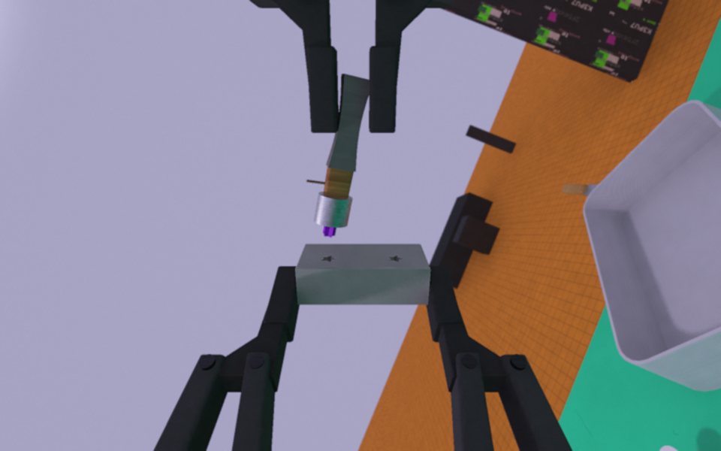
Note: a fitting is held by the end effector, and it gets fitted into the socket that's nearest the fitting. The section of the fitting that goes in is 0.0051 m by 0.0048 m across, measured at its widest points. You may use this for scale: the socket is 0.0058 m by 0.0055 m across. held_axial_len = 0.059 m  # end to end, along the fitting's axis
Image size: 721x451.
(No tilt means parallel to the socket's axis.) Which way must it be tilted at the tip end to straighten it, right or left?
right
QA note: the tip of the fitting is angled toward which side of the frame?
Left
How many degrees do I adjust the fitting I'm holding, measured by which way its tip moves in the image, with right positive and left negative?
12°
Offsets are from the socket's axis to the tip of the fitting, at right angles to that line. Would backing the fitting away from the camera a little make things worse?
Yes
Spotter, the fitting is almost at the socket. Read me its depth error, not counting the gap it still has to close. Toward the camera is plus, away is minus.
-4 mm
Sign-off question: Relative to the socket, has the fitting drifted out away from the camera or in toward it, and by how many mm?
Out away from the camera, 4 mm
